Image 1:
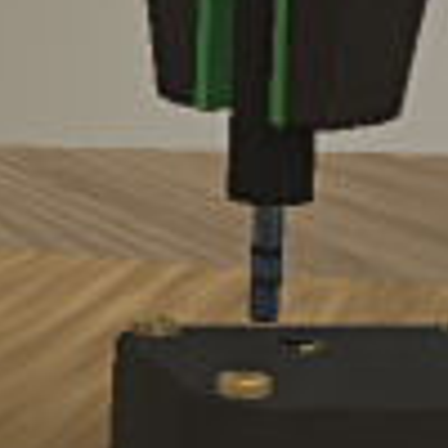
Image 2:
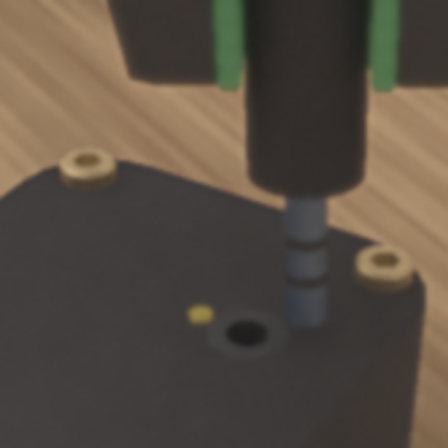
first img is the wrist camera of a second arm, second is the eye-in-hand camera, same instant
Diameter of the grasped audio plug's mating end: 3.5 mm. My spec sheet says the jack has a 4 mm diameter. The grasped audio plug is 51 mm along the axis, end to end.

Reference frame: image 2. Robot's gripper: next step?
Swing the grasped audio plug's top 2° right and 4° to the near side, pivoting on its leading end. Shift the grasped audio plug 5.1 mm left. Then slide it straight in.
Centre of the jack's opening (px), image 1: [294, 342]
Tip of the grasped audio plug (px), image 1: [263, 320]
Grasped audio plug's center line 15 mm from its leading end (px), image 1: [270, 189]
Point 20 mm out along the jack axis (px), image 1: [307, 162]
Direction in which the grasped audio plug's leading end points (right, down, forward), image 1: [-0.03, 0.94, 0.35]
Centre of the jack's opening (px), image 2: [247, 333]
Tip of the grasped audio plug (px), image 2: [306, 321]
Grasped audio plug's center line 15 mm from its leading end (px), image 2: [306, 160]
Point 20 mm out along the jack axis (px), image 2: [250, 124]
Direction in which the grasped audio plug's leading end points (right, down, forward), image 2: [-0.01, 0.76, 0.65]
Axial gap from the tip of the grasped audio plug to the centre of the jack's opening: 1.6 mm
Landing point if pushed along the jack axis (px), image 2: [305, 337]
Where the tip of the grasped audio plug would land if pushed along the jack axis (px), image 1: [262, 334]
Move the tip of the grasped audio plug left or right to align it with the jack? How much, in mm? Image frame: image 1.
3.7 mm right
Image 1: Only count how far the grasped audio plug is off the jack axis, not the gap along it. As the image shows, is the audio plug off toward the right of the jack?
No
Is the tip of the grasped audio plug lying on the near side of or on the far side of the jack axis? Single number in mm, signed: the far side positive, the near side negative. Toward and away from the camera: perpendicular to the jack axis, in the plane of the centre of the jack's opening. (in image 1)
3.5
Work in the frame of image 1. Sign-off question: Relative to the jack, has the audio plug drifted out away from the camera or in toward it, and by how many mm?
Out away from the camera, 3.5 mm
